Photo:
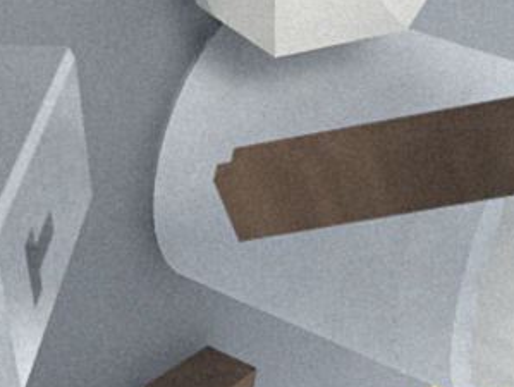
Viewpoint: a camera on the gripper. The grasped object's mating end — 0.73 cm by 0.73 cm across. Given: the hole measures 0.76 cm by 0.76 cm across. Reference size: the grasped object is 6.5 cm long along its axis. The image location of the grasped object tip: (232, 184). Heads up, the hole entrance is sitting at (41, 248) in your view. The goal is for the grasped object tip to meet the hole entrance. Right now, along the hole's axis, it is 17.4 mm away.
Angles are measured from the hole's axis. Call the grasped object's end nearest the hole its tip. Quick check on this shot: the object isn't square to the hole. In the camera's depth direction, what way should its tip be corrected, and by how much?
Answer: Toward the camera, 12°
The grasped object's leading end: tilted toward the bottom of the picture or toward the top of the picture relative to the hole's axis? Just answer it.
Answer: down
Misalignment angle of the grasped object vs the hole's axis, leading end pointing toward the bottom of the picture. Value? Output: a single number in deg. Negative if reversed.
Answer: +11
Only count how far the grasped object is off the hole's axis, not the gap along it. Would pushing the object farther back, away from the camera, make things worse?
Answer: No
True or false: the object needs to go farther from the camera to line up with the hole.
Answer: True
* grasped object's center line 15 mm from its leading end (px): (391, 156)
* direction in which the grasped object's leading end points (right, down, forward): [-0.96, 0.20, 0.18]
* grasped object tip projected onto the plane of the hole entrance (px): (42, 177)
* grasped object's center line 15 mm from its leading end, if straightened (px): (396, 190)
